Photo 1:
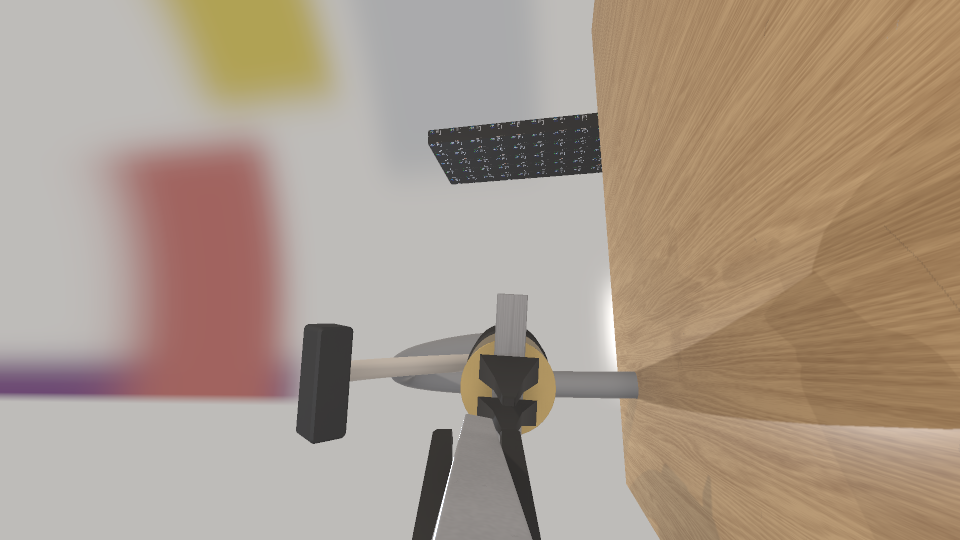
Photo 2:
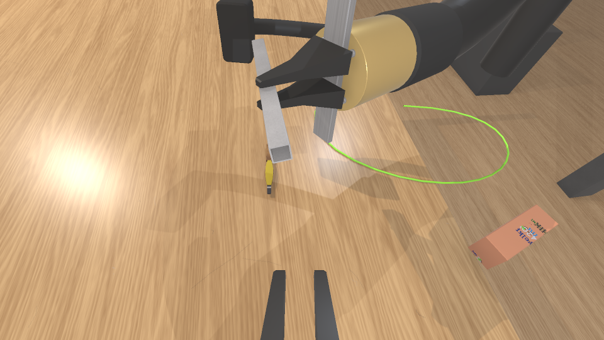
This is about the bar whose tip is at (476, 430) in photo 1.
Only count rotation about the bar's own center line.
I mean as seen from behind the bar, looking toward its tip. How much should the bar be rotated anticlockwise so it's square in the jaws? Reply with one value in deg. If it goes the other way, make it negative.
11

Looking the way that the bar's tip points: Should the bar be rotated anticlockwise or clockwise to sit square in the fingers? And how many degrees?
11 deg anticlockwise
